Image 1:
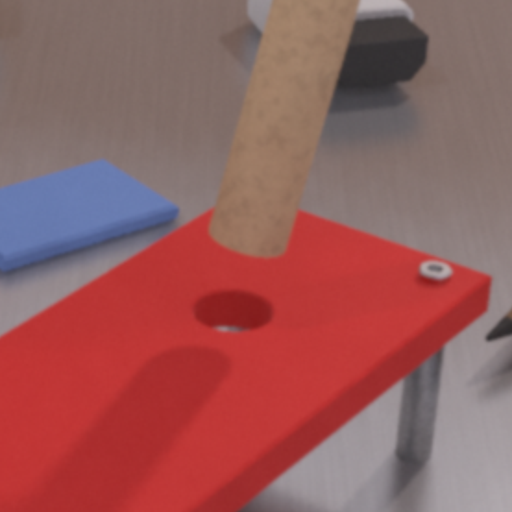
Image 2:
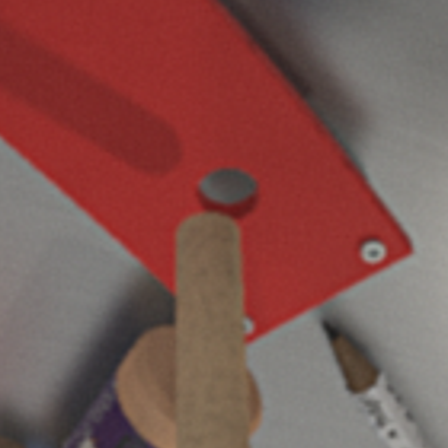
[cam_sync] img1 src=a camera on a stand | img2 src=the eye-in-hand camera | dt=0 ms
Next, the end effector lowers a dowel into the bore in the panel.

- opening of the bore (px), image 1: (232, 309)
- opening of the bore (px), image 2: (228, 194)

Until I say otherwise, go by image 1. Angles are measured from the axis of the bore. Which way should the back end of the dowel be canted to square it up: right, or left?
It should be canted left.

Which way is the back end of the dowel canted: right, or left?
It's canted right.
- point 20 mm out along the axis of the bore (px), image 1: (241, 164)
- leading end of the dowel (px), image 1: (247, 239)
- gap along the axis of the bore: 11.5 mm

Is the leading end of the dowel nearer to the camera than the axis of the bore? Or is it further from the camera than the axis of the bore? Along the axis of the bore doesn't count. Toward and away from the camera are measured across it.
nearer

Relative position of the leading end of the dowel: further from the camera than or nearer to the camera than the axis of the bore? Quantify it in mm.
nearer, 3.0 mm
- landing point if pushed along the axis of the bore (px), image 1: (241, 322)
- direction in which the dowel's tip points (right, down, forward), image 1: [-0.23, 0.87, 0.44]
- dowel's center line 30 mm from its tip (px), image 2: (211, 400)

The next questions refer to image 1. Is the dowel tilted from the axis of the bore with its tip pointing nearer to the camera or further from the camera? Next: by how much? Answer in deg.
nearer, 5°
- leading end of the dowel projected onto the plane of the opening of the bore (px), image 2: (208, 195)
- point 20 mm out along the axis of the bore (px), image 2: (230, 265)
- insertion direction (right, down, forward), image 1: [-0.02, 0.85, 0.52]
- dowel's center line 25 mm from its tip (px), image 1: (303, 43)
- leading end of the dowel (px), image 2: (208, 234)

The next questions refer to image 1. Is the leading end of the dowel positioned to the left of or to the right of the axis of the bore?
right

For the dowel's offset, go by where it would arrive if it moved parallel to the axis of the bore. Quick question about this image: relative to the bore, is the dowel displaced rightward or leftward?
It's displaced rightward.

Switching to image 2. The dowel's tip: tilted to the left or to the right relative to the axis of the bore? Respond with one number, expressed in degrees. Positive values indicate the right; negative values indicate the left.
-1

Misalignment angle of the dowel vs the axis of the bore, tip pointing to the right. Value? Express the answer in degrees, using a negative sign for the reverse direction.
-1

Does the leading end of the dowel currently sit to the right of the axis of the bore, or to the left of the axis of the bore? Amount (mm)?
left, 3.2 mm

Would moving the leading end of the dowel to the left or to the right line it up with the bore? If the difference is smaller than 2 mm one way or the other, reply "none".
right
